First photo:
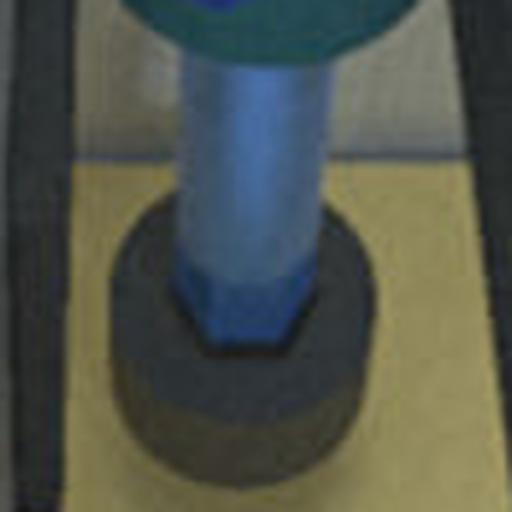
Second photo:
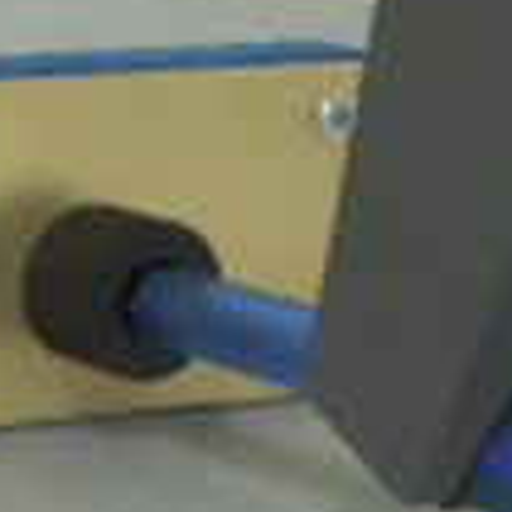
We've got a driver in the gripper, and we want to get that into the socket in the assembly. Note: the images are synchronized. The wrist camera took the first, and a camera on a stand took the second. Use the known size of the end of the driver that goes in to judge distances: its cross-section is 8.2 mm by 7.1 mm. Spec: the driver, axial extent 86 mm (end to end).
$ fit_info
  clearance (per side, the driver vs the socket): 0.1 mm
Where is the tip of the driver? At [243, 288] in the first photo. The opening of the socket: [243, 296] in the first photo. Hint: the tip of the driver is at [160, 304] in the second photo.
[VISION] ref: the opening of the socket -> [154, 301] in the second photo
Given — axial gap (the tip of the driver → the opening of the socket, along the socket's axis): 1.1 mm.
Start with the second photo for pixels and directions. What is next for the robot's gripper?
It's lined up and straight, so slide it straight in.
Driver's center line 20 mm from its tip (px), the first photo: [252, 140]
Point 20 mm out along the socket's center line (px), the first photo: [252, 149]
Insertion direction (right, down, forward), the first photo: [0.00, 0.54, 0.84]
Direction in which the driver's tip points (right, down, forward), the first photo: [0.00, 0.54, 0.84]
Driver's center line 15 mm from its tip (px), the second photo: [257, 334]
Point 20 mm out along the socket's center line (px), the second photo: [284, 342]
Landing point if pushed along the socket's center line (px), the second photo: [154, 301]
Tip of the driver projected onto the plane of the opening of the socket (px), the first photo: [243, 295]
